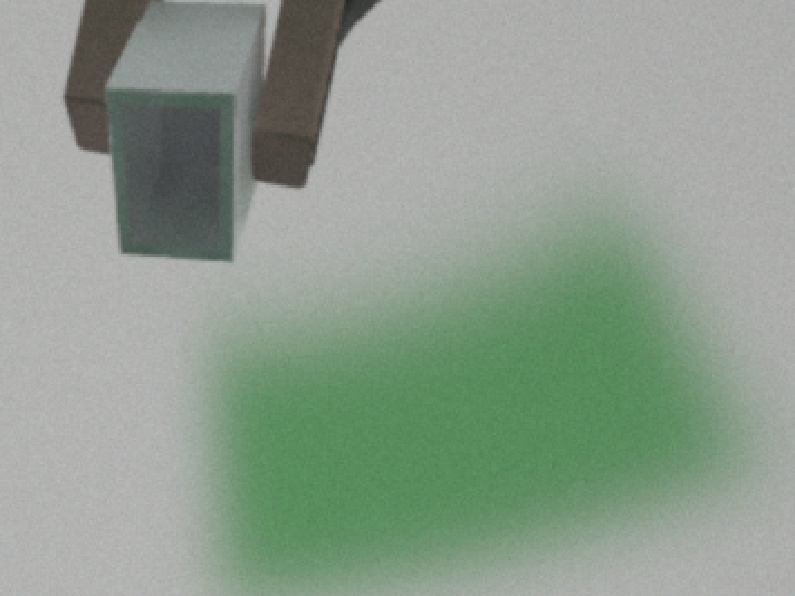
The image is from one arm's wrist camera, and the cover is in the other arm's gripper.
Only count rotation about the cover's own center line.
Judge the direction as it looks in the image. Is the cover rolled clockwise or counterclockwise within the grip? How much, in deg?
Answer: Counterclockwise, 7 deg

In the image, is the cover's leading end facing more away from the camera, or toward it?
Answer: Toward
